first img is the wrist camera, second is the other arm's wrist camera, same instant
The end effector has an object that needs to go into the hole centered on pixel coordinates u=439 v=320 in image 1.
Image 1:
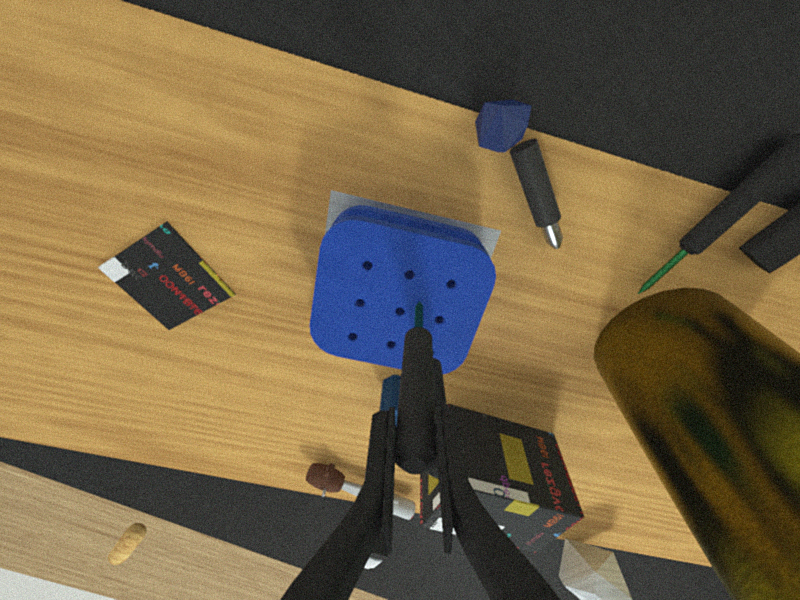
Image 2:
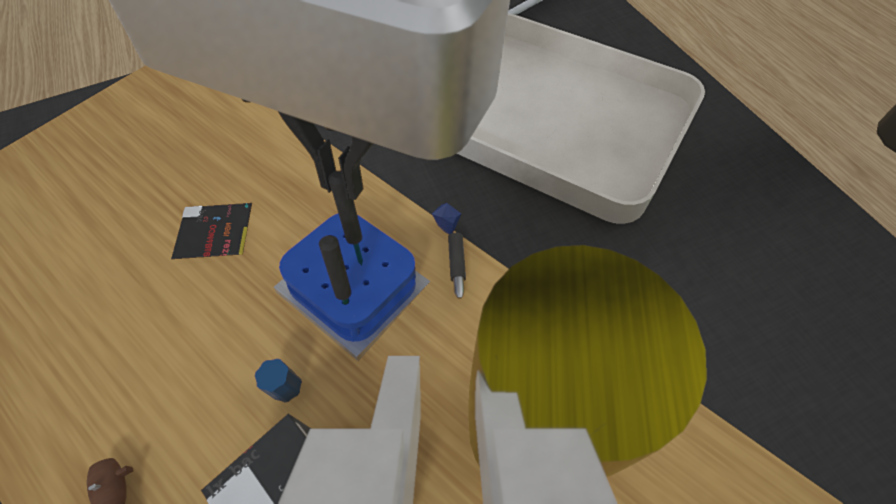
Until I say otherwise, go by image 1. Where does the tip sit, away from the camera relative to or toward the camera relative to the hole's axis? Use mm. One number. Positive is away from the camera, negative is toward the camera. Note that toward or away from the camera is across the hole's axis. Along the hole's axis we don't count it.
-9
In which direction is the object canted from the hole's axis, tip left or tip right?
right
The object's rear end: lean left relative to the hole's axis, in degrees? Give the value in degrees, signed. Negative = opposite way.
2
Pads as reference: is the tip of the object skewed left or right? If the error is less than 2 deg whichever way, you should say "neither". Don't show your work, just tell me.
right
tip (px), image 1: [419, 301]
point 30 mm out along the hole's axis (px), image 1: [447, 368]
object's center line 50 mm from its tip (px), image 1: [416, 392]
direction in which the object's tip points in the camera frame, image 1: [0.06, -0.46, 0.89]
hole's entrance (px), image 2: [366, 282]
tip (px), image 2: [361, 265]
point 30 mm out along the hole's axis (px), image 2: [359, 251]
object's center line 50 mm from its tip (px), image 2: [345, 206]
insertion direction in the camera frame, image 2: [-0.03, 0.58, 0.82]
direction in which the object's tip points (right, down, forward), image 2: [0.00, 0.59, 0.81]
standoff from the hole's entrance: 0 mm
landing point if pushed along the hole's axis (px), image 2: [361, 265]
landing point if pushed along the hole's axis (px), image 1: [419, 301]
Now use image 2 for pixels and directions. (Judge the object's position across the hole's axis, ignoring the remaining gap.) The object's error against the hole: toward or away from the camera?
Away
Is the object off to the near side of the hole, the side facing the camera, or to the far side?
far
